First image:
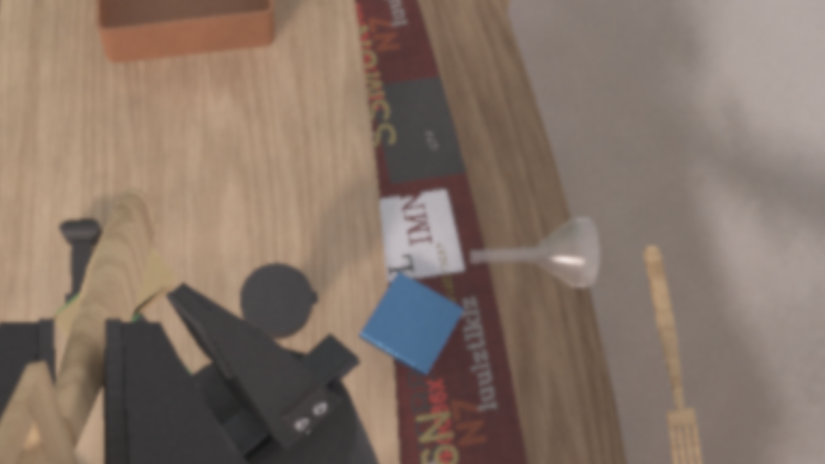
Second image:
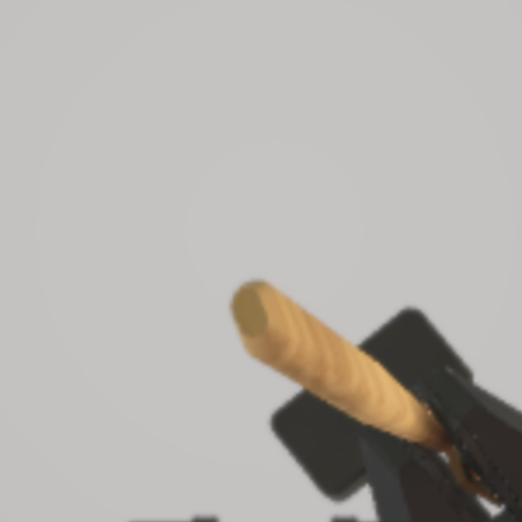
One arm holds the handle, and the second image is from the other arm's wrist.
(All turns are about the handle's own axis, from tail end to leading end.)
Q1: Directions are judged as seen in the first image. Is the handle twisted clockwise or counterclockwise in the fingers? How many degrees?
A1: 16° counterclockwise
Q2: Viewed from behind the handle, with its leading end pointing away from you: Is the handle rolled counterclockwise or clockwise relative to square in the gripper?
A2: counterclockwise
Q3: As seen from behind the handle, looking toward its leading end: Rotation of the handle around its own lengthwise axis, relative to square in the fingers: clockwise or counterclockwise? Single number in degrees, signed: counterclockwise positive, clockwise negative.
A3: 16
